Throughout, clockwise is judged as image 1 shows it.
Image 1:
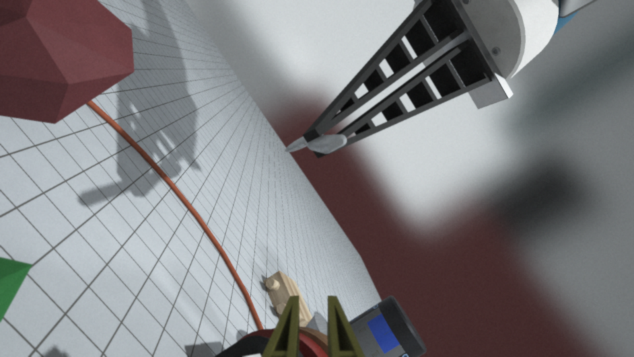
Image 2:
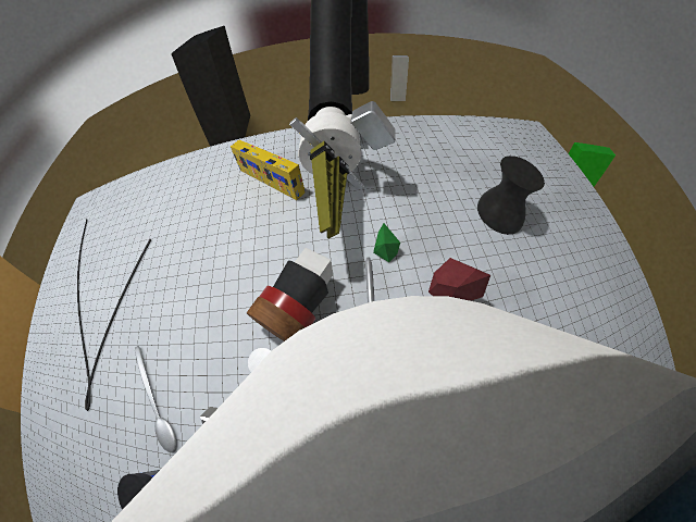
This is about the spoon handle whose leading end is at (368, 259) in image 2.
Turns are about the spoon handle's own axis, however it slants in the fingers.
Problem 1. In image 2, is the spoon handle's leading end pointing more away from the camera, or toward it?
away

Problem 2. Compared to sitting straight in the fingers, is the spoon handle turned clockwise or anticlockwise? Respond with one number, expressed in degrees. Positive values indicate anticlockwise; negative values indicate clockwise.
-7

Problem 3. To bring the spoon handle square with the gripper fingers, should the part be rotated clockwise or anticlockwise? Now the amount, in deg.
anticlockwise, 7 deg
